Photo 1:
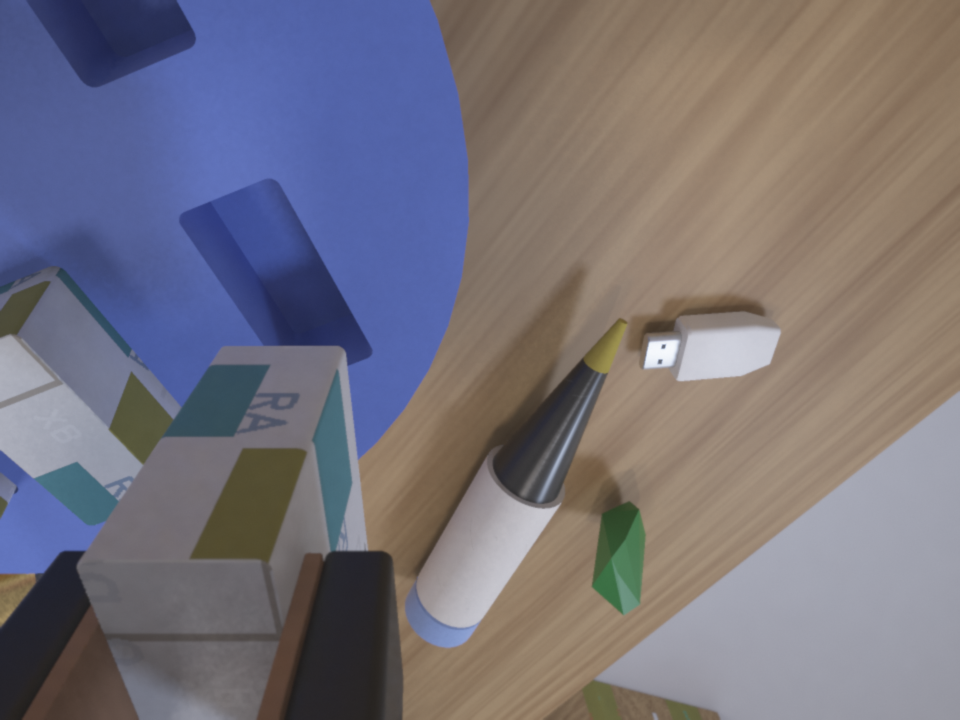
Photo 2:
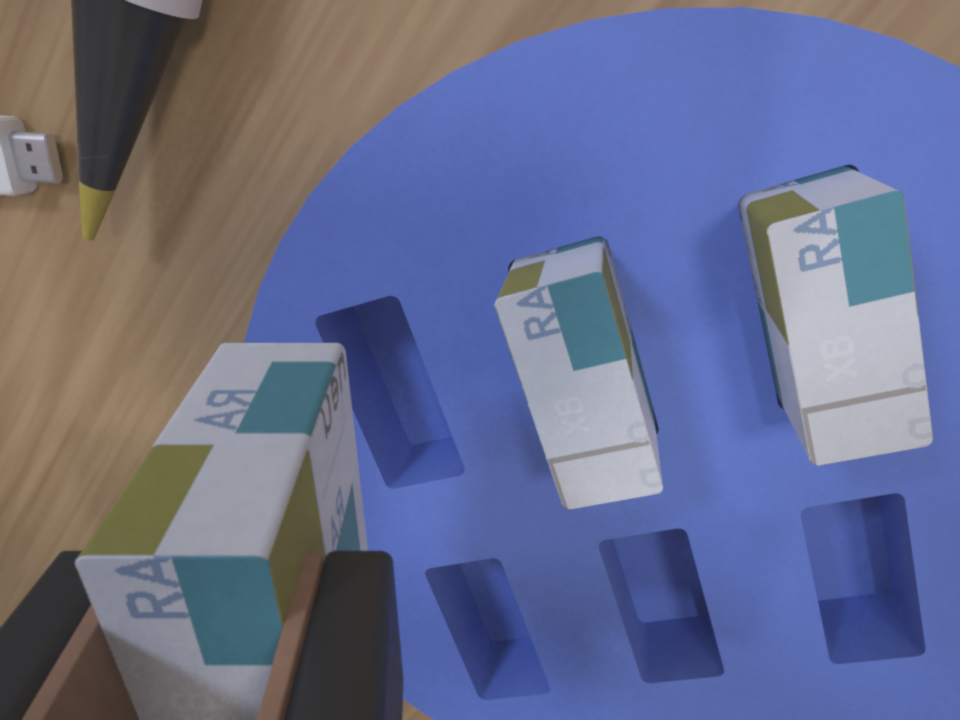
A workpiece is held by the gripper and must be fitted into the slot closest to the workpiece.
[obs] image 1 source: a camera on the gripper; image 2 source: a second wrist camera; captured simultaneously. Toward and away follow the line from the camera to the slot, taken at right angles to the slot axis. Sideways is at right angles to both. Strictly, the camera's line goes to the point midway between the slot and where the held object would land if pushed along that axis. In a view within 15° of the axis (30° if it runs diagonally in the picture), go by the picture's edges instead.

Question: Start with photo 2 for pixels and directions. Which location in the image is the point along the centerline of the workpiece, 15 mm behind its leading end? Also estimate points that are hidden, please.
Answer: (263, 560)
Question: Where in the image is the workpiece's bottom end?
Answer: (300, 458)
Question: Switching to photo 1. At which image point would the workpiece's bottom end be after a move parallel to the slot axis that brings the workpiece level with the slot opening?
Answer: (307, 326)
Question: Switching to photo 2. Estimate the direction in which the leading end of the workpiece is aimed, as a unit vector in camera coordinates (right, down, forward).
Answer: [0.00, -0.50, 0.86]
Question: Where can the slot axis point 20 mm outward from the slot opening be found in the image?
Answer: (346, 470)
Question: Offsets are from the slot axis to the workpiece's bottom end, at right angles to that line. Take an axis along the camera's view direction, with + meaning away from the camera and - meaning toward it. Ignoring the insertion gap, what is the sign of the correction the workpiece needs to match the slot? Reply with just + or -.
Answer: +
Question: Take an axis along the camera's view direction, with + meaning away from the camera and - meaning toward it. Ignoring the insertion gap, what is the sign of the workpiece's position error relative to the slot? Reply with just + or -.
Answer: -
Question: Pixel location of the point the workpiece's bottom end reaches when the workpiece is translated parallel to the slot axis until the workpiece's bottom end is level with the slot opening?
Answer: (375, 361)
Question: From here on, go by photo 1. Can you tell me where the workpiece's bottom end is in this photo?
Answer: (300, 460)
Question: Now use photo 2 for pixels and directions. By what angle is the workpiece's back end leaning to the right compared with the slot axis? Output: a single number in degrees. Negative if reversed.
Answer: 11.7
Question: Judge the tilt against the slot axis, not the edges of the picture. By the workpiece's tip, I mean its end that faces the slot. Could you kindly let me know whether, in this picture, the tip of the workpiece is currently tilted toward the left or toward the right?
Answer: The tip is tilted toward the left.
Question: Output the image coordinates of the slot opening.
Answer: (392, 398)
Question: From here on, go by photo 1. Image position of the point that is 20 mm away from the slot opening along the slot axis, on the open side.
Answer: (274, 381)
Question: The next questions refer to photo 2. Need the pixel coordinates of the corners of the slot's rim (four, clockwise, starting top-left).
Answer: (312, 317), (396, 293), (467, 474), (387, 490)
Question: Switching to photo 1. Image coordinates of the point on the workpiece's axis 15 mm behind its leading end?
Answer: (264, 562)
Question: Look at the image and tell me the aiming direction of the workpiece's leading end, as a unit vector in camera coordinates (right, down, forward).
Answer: [0.00, -0.50, 0.86]
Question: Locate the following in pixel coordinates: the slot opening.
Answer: (284, 292)
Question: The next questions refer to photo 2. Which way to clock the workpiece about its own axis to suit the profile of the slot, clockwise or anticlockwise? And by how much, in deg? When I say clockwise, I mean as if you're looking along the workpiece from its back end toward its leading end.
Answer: 19.4 deg anticlockwise
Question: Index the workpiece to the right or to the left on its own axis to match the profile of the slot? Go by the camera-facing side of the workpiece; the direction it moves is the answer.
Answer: Left
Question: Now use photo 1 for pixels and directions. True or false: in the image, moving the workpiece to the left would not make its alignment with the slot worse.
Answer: True
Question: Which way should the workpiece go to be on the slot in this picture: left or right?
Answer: left
